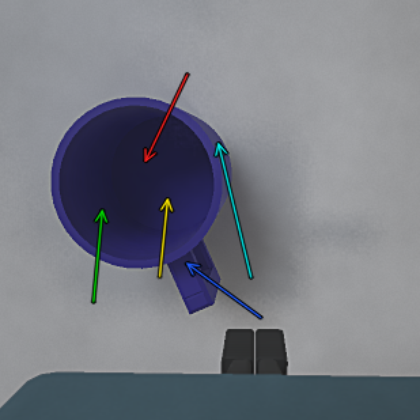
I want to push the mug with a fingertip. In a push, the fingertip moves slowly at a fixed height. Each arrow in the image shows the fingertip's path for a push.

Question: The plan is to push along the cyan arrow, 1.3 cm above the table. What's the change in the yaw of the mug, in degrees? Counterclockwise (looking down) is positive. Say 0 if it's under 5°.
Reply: 38
